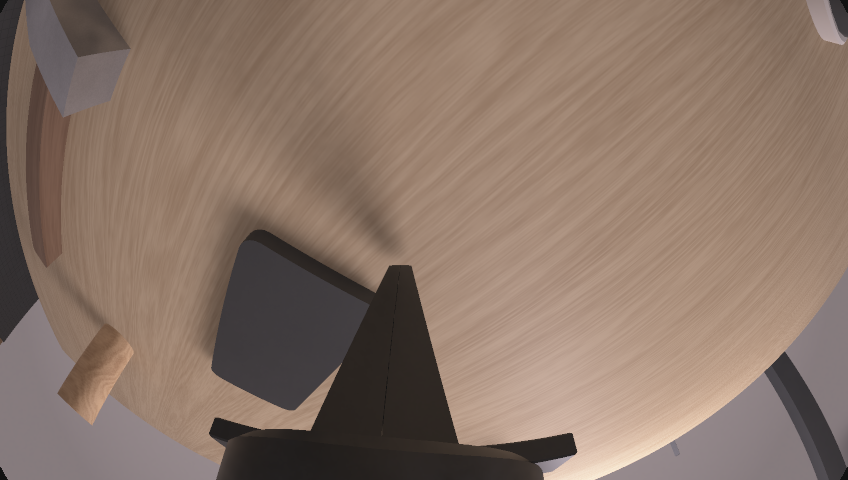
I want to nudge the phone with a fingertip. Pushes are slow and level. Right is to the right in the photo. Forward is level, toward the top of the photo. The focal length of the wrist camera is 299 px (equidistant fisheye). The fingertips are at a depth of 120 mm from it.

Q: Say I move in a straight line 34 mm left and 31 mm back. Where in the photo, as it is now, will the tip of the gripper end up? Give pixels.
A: (334, 318)

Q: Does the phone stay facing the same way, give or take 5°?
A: Yes.

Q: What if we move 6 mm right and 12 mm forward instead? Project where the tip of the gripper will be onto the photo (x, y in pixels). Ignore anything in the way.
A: (414, 245)
